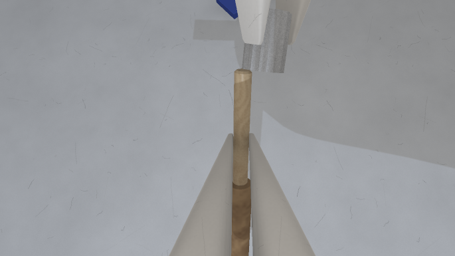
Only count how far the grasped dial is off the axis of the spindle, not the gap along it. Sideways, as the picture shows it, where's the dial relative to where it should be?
Too far right
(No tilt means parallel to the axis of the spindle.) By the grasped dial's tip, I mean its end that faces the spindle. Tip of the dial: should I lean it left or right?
Right.
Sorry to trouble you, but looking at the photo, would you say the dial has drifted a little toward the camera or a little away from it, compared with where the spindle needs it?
toward
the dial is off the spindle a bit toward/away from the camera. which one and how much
toward, 7.0 mm
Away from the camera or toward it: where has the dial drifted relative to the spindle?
Toward it
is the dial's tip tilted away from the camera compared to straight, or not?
no
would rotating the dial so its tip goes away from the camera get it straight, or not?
yes
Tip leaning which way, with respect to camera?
Toward the camera.
